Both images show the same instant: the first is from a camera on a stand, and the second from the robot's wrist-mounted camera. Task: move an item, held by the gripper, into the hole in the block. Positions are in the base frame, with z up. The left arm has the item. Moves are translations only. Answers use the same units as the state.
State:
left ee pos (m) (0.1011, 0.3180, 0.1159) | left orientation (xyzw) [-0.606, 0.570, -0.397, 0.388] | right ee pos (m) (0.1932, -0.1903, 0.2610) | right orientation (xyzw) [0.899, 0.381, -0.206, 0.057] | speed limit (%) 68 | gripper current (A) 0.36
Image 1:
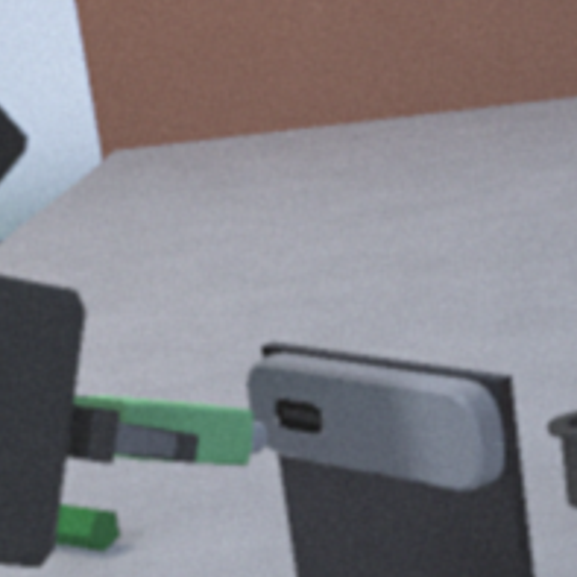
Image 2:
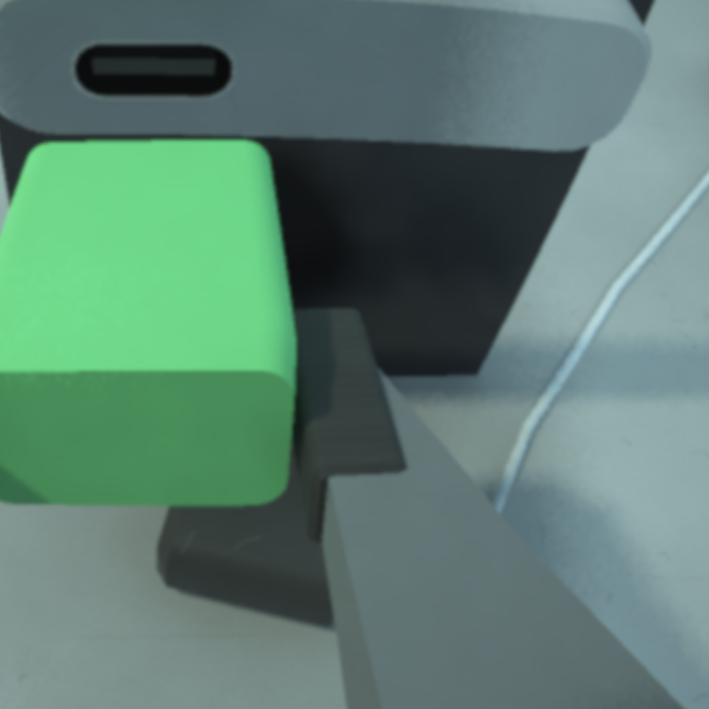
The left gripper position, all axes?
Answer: (0.1011, 0.3180, 0.1159)
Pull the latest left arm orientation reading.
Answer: [-0.606, 0.570, -0.397, 0.388]
